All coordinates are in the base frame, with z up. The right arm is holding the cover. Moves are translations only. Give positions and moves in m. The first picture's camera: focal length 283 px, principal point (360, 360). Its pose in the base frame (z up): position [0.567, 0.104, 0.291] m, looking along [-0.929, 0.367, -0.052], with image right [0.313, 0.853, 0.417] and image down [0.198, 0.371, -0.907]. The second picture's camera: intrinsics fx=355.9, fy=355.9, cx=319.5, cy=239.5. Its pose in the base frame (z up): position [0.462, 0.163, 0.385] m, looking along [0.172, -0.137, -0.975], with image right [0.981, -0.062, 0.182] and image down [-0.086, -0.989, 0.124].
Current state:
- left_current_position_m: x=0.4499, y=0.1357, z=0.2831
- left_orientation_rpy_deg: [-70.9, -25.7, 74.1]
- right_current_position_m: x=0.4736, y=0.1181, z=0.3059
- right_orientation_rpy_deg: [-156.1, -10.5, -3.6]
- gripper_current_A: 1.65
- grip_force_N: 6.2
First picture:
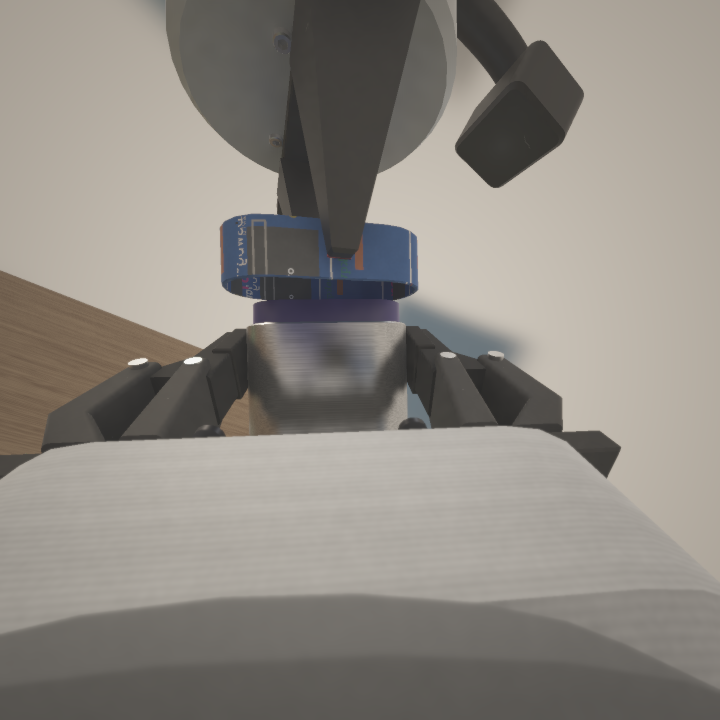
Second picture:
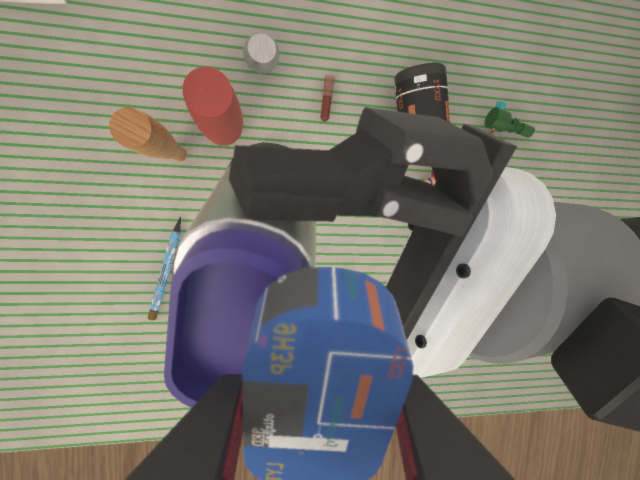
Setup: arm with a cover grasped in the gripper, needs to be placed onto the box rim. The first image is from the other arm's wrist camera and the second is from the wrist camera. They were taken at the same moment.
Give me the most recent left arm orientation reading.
[-70.9, -25.7, 74.1]
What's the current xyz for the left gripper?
x=0.4499, y=0.1357, z=0.2831
